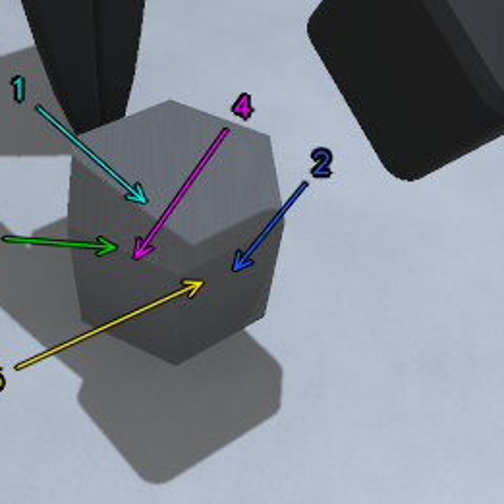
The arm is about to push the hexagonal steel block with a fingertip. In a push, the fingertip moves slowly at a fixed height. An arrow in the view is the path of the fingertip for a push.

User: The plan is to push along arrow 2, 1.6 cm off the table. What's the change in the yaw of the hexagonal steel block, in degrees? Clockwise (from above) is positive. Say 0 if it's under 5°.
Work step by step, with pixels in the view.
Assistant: The push goes from (305, 183) to (235, 269).
In the view, it goes mostly down.
The center of mass is at (173, 231). Projected to the push's height, it's at (172, 239).
The push's line passes right of the center of mass.
Pushing down, right of the center of mass, turns it clockwise.
Answer: 34
